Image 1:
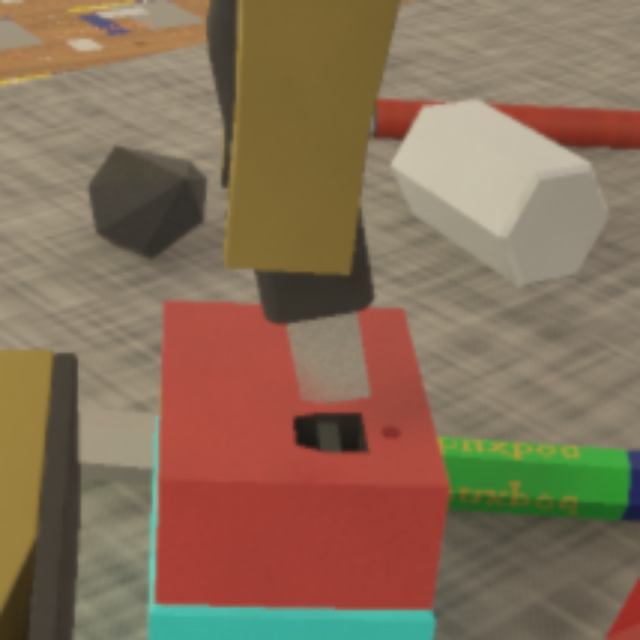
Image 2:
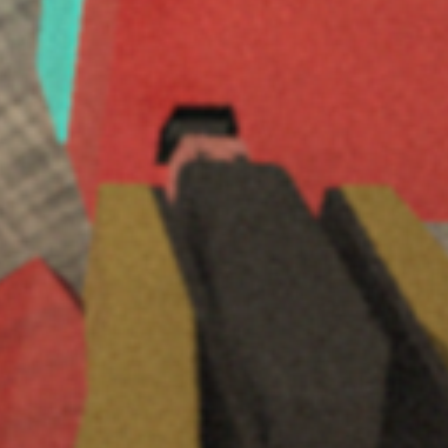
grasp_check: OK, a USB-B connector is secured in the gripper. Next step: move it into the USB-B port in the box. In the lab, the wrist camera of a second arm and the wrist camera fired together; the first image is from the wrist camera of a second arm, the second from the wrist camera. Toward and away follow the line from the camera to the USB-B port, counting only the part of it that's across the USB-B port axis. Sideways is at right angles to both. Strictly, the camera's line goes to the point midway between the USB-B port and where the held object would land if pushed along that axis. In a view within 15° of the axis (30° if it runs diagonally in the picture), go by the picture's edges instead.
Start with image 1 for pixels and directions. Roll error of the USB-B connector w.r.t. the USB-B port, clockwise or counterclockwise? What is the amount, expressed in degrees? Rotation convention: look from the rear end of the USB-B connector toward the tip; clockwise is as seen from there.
0°
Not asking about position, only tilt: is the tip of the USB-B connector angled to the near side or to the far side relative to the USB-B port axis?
far side
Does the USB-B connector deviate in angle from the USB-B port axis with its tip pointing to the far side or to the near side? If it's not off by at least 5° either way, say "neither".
far side
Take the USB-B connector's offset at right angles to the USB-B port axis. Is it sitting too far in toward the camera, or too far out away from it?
Too far in toward the camera
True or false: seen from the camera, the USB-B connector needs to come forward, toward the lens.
False
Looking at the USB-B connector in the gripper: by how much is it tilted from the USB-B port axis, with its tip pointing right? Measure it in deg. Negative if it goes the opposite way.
12
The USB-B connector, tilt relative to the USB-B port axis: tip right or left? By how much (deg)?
right, 12°
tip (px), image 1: x=333, y=380
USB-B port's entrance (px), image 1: x=329, y=432
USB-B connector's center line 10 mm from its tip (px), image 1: x=320, y=306
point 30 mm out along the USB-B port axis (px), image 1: x=352, y=178
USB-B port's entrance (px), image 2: x=198, y=134
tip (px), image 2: x=209, y=169
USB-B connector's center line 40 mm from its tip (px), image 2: x=289, y=375
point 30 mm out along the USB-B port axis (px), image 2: x=294, y=325
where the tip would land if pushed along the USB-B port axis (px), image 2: x=191, y=133
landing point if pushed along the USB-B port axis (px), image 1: x=328, y=436
